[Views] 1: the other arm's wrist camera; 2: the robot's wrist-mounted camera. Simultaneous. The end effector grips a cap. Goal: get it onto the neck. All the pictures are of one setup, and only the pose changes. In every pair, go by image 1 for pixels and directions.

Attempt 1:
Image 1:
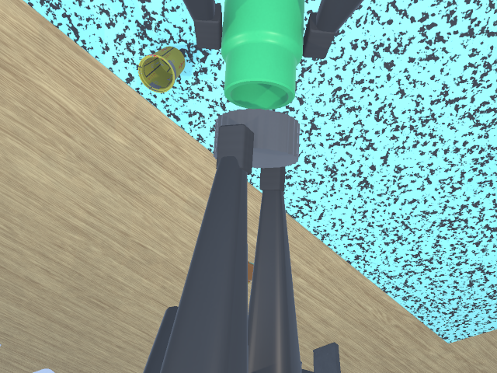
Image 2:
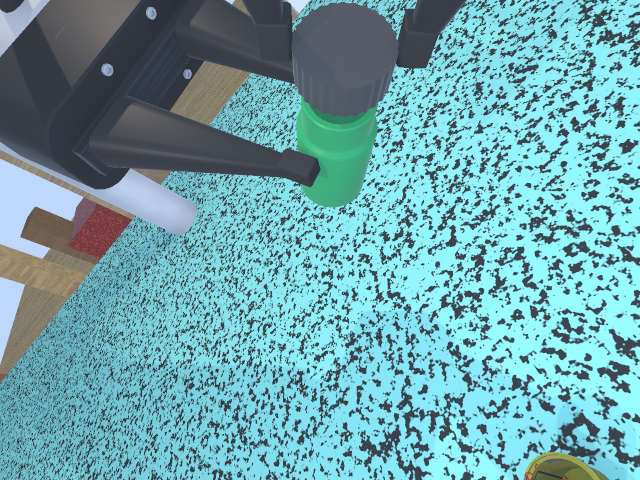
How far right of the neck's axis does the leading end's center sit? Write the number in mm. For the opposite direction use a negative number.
0.0
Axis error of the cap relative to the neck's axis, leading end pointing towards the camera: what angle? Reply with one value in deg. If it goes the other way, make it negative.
0
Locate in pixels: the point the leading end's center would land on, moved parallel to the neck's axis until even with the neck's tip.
[259, 96]

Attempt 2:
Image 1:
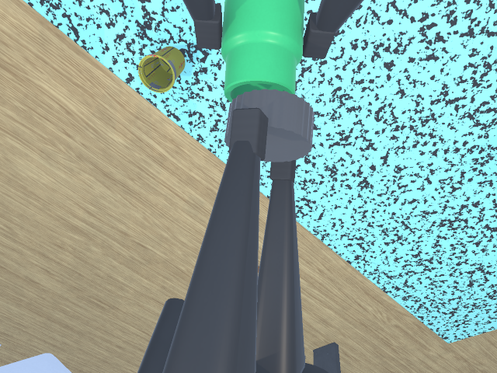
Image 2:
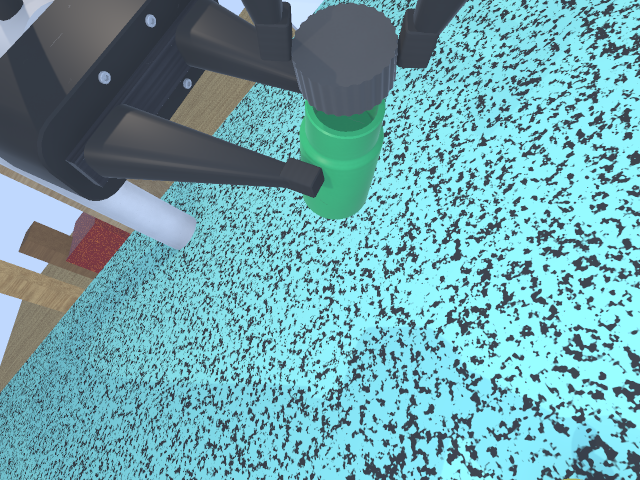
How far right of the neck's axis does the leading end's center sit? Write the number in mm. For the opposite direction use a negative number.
5.0
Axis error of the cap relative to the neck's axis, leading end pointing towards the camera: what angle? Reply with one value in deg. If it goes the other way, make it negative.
-8
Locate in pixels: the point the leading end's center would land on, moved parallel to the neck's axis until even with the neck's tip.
[272, 95]

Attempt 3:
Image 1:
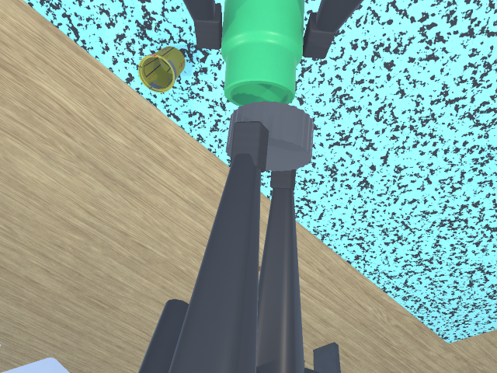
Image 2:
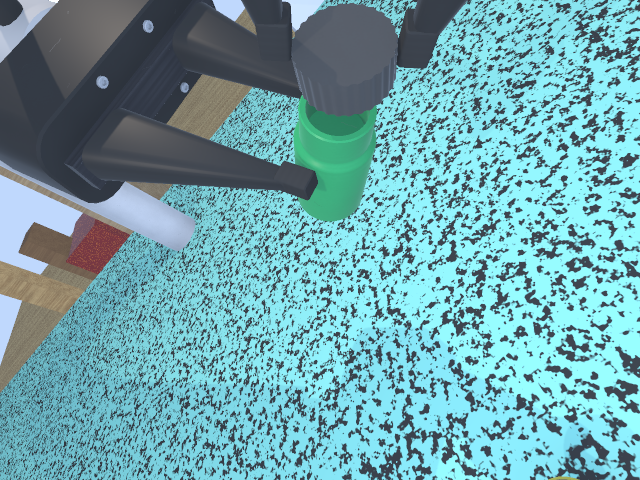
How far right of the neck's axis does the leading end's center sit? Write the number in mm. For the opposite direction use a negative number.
5.4
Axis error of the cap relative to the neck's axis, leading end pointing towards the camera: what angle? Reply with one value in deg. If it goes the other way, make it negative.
-8
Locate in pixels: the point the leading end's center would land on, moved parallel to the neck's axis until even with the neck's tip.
[272, 97]

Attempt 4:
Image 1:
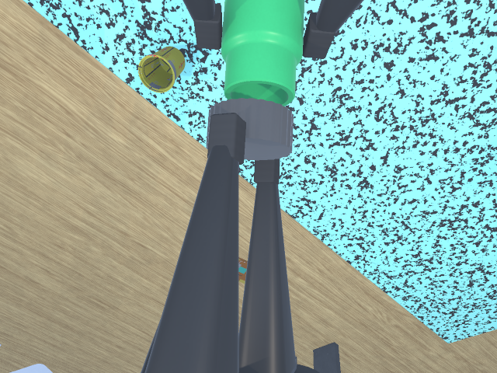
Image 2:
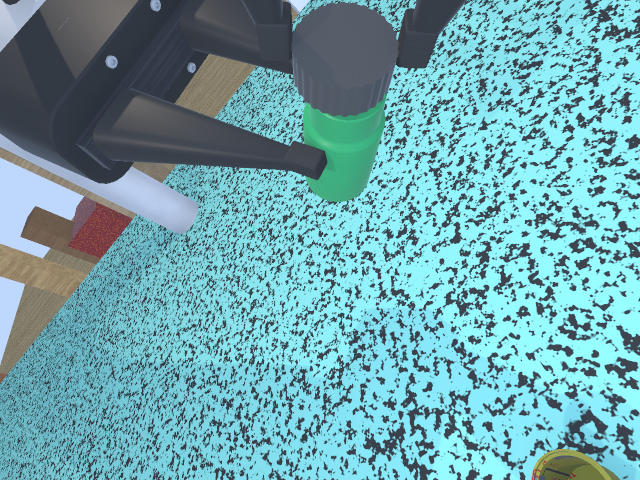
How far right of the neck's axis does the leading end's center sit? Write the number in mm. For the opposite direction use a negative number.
-2.7
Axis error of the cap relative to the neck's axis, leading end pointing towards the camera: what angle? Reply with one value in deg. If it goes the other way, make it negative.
0
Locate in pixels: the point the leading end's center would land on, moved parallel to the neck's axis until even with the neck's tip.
[252, 94]

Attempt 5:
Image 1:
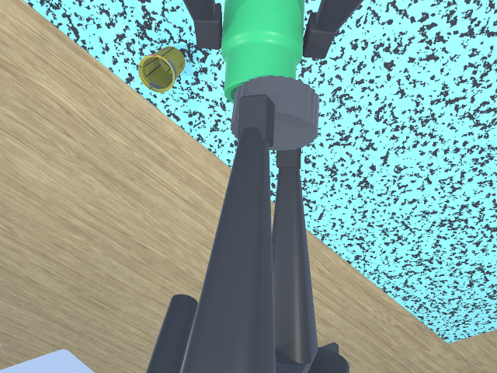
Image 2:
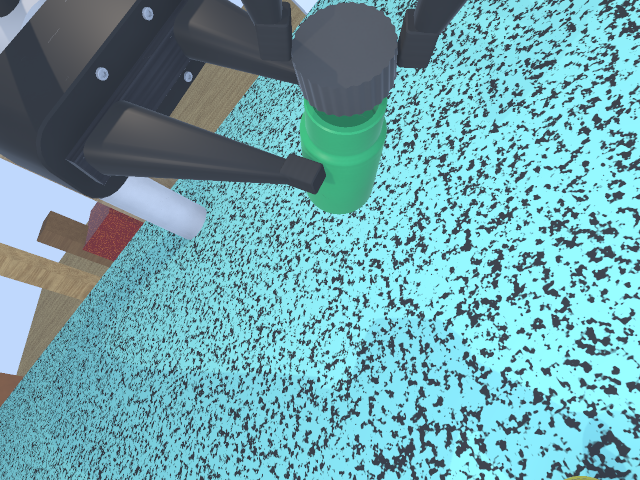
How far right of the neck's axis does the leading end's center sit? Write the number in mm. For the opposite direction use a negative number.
6.7
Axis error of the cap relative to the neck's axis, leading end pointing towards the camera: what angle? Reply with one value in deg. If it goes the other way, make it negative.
-8
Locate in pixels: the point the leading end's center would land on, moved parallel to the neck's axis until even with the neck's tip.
[276, 95]

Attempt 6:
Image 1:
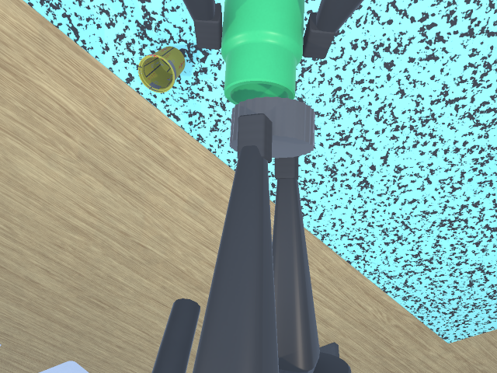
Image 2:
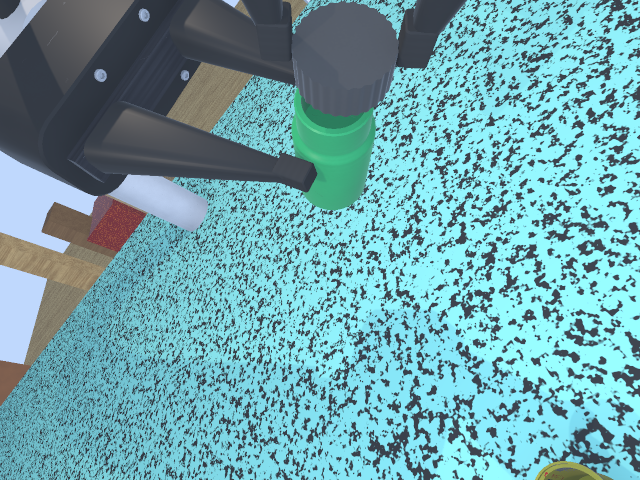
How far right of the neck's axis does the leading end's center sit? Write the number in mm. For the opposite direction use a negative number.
5.8
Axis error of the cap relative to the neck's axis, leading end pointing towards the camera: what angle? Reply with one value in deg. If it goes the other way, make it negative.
0
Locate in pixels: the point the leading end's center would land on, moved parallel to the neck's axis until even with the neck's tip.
[273, 98]
